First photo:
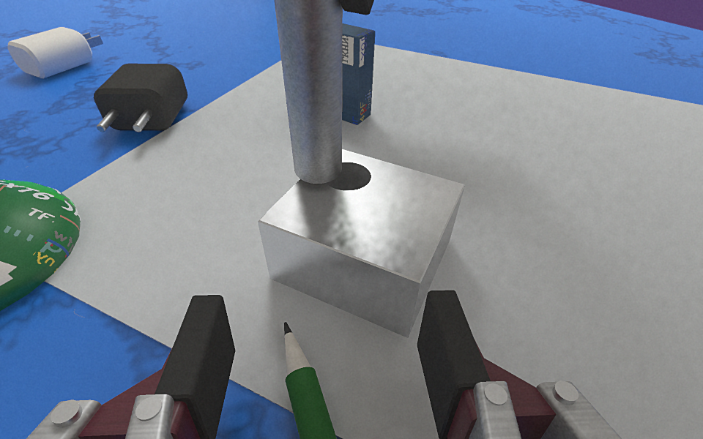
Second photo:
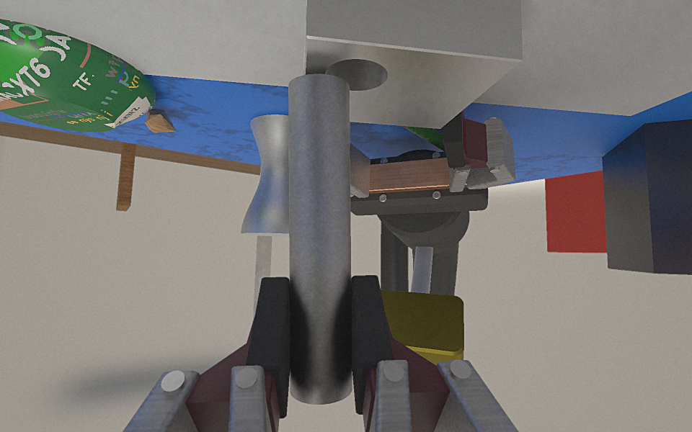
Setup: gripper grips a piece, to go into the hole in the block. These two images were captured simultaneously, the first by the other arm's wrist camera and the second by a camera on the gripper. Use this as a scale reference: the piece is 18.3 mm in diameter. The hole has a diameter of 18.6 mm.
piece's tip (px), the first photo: (318, 167)
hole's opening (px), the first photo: (347, 175)
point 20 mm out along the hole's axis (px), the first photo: (347, 129)
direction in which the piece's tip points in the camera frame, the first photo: [-0.03, 0.66, 0.75]
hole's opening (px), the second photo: (356, 76)
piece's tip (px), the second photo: (319, 86)
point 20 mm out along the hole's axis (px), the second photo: (354, 141)
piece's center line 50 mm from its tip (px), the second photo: (320, 252)
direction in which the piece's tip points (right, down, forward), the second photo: [-0.01, -1.00, 0.02]
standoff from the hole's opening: 0.0026 m
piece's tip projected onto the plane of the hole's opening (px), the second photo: (319, 78)
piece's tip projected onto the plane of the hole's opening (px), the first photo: (318, 173)

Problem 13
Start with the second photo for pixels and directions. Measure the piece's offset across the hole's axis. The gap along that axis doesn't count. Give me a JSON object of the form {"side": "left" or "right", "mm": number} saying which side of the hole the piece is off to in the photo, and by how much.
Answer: {"side": "left", "mm": 11.1}

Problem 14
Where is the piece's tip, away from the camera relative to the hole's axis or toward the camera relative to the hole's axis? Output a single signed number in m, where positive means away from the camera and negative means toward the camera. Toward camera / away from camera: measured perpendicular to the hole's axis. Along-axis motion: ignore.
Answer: 0.0025

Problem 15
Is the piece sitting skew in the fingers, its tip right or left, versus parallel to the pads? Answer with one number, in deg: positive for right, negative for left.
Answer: 0

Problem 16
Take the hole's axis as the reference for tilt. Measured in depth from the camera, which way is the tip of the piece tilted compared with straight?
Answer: Toward the camera

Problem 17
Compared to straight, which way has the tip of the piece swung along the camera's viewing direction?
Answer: Toward the camera
